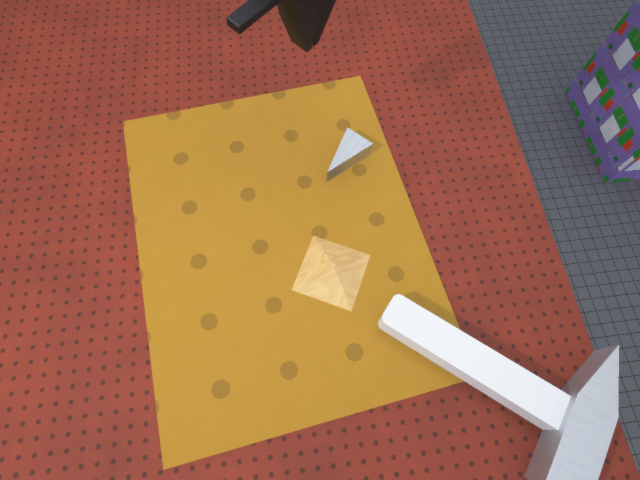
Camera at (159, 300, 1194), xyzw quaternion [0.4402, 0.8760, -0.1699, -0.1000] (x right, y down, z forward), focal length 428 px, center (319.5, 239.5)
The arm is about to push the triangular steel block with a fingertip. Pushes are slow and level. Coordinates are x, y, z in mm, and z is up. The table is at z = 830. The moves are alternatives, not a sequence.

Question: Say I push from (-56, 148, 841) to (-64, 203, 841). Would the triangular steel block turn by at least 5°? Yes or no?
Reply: Yes

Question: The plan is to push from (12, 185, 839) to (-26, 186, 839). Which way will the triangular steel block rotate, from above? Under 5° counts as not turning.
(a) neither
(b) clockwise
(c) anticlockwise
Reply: a
